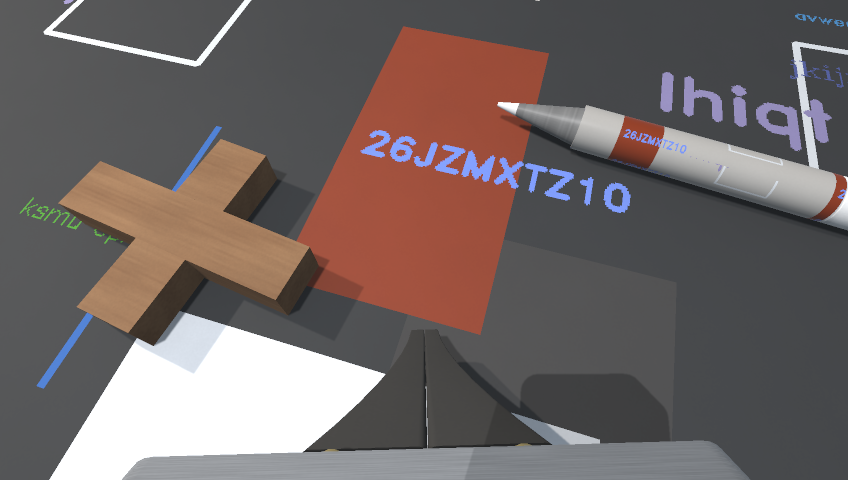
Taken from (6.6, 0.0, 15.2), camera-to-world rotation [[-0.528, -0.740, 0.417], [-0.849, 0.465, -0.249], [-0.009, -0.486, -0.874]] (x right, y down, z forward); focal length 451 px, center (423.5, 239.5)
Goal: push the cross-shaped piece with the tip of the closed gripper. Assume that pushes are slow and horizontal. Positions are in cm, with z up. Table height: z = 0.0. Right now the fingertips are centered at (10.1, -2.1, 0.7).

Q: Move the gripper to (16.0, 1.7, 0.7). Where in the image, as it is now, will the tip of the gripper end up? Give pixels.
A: (249, 266)

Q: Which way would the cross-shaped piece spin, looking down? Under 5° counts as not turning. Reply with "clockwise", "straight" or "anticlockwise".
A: straight

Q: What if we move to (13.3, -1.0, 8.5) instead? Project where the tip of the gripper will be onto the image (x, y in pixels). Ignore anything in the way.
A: (291, 134)

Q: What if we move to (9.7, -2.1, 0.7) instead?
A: (432, 360)
